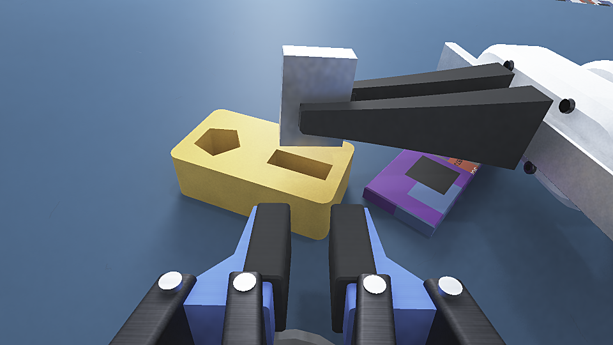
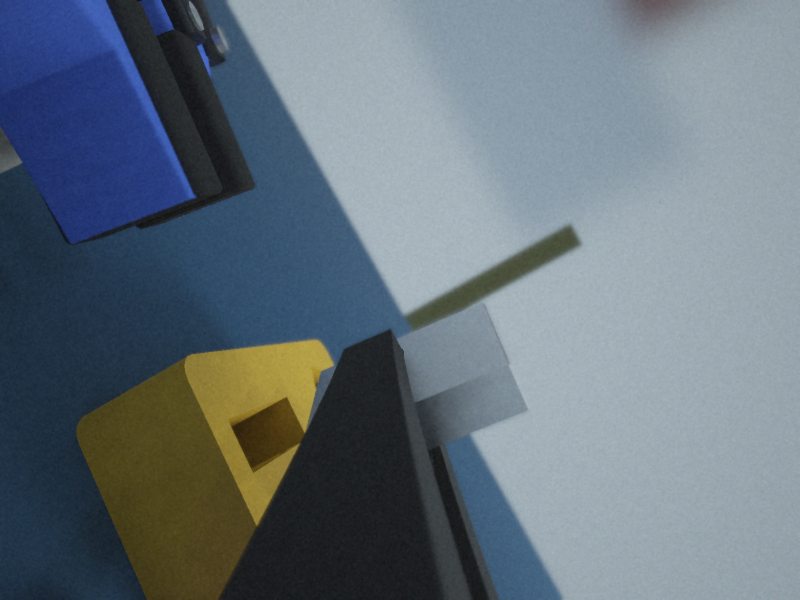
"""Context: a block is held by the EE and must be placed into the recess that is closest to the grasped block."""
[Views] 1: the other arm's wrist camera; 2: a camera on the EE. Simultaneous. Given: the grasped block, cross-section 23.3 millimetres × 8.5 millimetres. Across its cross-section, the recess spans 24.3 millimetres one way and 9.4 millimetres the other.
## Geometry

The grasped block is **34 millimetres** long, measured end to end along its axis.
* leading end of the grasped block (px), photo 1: [309, 140]
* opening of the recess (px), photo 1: [299, 164]
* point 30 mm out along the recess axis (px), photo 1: [303, 96]
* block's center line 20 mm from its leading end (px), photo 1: [315, 91]
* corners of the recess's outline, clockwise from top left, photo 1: [276, 149], [332, 165], [325, 180], [266, 163]
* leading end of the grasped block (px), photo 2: [322, 425]
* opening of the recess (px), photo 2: [272, 429]
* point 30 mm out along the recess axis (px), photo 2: [416, 351]
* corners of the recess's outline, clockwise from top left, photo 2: [227, 418], [286, 396], [307, 438], [253, 473]
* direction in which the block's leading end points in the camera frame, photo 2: [-0.90, 0.40, 0.15]
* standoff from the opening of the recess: 10 mm
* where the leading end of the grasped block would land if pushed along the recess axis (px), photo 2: [275, 450]
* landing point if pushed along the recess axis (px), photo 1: [308, 160]
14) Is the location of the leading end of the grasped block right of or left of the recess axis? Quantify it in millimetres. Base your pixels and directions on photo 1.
3 mm right
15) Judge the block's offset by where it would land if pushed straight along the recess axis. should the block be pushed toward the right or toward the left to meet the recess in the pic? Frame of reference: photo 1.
toward the left
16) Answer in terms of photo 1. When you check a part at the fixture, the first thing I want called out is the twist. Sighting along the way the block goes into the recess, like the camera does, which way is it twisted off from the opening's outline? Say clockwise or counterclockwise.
counterclockwise
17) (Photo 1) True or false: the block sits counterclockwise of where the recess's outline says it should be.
True.
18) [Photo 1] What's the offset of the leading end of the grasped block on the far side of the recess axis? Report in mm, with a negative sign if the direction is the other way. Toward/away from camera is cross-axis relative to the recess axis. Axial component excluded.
2
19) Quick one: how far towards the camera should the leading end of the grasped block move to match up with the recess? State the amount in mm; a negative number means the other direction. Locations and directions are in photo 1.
2
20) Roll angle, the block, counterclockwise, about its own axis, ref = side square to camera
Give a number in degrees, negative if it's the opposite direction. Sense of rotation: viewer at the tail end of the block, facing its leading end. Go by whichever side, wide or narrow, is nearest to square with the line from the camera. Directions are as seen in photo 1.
10
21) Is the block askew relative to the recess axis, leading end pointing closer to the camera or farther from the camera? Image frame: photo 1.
closer
